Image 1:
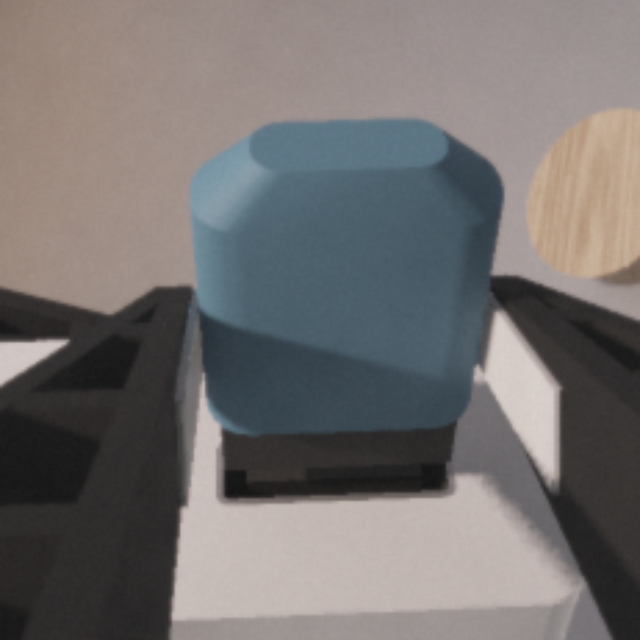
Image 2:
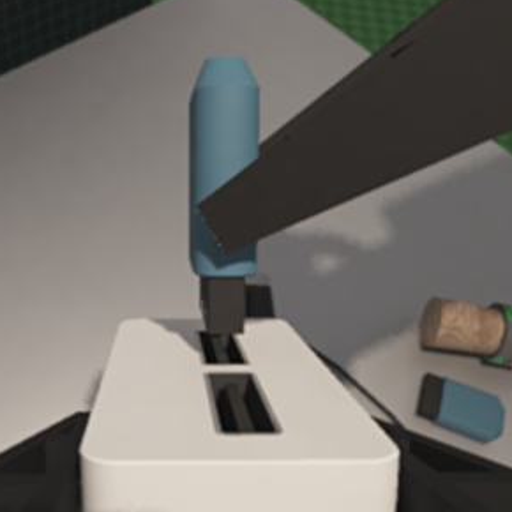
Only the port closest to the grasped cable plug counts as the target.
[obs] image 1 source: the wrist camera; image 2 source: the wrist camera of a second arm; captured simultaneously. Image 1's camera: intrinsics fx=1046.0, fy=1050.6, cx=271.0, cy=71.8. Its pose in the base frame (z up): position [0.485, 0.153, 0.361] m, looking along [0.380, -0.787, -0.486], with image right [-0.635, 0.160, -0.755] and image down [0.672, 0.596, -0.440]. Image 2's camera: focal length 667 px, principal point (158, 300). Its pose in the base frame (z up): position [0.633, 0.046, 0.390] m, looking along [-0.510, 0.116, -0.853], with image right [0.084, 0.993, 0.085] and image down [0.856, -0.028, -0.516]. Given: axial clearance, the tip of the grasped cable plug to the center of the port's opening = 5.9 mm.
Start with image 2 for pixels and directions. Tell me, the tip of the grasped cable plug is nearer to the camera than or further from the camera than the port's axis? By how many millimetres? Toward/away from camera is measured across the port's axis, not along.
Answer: 0.0 mm

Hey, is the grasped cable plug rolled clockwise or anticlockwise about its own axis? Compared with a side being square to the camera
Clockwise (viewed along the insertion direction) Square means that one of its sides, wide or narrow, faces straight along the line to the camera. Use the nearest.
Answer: Anticlockwise

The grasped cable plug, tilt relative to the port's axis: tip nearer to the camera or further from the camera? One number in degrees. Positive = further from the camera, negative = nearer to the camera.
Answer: 0

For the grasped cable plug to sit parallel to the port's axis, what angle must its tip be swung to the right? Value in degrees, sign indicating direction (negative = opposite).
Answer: 0

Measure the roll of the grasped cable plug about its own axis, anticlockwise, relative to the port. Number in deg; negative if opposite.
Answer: 0
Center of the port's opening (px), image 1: (334, 468)
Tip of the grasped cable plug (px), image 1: (335, 442)
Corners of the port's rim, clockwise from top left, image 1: (222, 446), (440, 438), (450, 490), (222, 499)
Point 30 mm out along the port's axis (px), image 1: (340, 322)
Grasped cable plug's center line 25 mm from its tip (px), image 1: (340, 318)
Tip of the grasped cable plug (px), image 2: (219, 319)
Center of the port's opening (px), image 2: (219, 346)
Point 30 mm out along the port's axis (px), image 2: (220, 205)
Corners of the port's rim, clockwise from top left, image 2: (197, 331), (231, 330), (246, 364), (205, 364)
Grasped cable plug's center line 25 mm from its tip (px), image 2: (220, 201)
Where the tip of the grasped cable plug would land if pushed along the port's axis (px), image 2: (219, 346)
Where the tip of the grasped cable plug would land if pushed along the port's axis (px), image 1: (334, 468)
